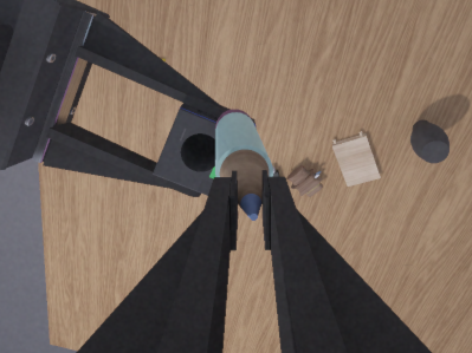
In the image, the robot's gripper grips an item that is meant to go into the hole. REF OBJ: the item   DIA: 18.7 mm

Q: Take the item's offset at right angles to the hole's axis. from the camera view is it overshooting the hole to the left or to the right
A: to the right
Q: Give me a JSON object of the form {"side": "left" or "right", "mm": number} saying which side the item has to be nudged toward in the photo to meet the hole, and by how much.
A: {"side": "left", "mm": 17.3}
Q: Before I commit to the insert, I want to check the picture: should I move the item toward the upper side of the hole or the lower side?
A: Move it toward the lower side in the picture.
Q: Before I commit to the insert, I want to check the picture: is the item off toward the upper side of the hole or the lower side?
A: It's off toward the upper side in the picture.
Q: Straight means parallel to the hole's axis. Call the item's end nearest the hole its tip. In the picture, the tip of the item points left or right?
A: left
